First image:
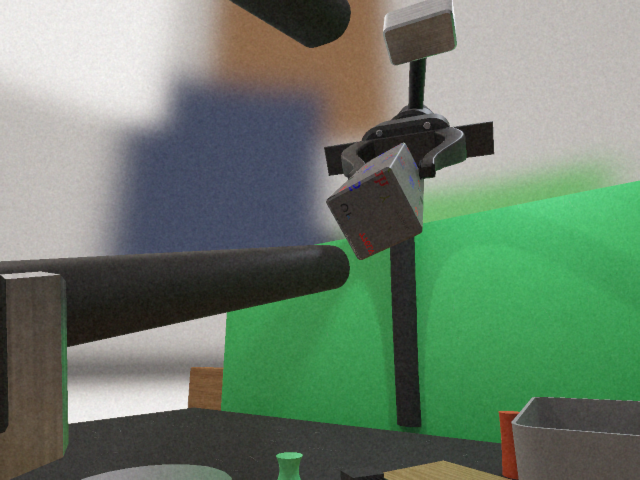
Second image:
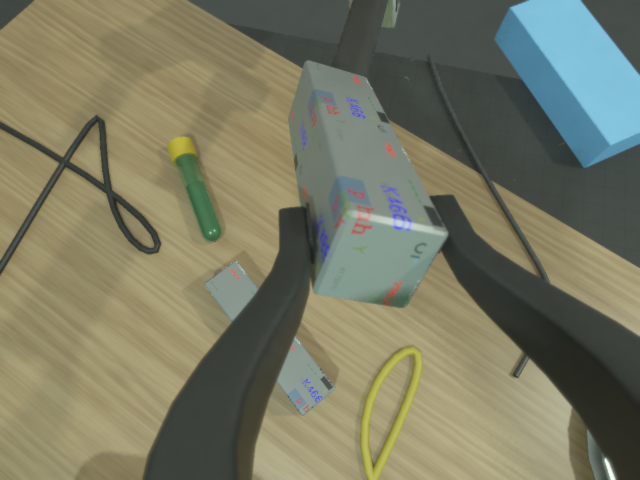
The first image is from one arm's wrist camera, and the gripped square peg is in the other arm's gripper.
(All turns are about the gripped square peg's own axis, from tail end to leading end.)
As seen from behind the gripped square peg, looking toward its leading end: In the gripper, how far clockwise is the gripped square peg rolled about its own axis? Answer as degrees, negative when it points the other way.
+21
